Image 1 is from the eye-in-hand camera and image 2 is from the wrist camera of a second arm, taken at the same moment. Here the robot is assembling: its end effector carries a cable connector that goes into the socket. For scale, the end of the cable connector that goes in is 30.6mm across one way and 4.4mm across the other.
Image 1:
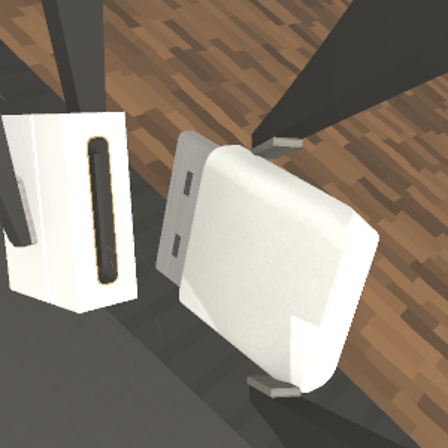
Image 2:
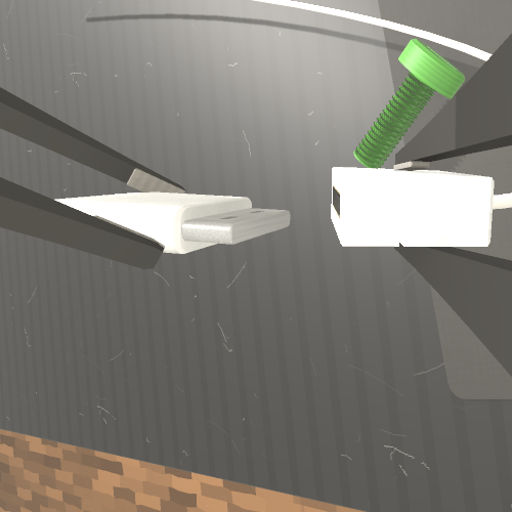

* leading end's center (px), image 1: (174, 202)
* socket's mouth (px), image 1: (103, 212)
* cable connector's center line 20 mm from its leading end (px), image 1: (240, 248)
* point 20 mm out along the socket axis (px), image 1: (161, 220)
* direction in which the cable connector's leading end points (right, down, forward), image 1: [-0.68, -0.46, 0.57]
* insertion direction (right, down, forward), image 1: [-0.71, -0.13, 0.69]
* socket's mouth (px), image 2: (335, 199)
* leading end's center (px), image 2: (264, 225)
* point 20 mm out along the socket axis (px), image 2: (250, 197)
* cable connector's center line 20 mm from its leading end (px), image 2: (186, 220)
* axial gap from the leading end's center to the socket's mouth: 17 mm
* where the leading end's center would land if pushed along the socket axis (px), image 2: (335, 226)
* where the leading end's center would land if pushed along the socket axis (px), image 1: (126, 196)
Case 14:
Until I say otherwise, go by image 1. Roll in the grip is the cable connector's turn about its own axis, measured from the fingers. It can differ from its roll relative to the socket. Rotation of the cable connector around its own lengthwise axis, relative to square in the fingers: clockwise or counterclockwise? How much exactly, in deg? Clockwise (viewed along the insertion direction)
13 degrees counterclockwise
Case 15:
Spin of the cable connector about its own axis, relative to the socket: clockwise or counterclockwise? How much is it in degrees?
0 degrees
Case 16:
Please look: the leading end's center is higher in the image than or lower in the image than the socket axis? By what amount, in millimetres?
4 mm higher
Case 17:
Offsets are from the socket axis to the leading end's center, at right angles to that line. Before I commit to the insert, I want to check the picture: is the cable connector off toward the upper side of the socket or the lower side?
It's off toward the upper side in the picture.
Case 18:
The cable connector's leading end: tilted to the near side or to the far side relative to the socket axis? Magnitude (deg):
5 degrees to the near side
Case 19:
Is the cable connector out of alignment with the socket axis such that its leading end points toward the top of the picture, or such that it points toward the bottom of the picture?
up
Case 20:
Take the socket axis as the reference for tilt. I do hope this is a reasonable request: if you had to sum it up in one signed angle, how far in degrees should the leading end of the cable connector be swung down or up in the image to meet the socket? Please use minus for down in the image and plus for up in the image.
-20°
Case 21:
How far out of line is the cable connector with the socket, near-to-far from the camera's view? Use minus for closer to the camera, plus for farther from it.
+5 mm
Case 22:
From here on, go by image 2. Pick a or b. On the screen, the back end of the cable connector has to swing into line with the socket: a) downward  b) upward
a
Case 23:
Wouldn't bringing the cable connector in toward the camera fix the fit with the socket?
No
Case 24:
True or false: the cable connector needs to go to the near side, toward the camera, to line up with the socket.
False
